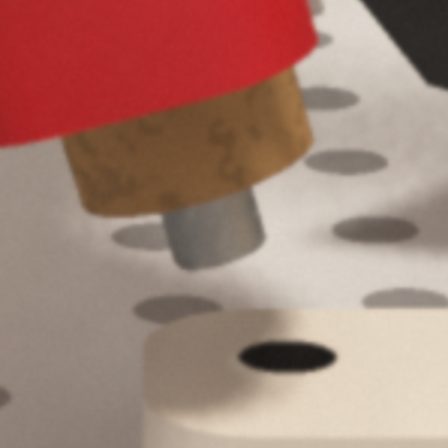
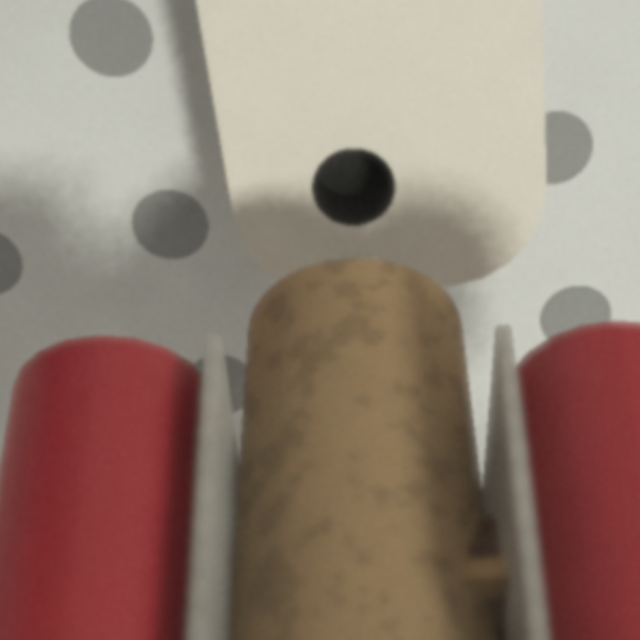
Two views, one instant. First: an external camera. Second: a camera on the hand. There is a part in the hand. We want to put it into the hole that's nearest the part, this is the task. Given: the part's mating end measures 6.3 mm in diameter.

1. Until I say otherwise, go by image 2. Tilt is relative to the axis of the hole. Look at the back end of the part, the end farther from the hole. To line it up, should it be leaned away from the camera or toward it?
Toward it
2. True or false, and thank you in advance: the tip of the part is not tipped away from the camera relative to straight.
True
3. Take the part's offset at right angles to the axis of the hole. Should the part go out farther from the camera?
No
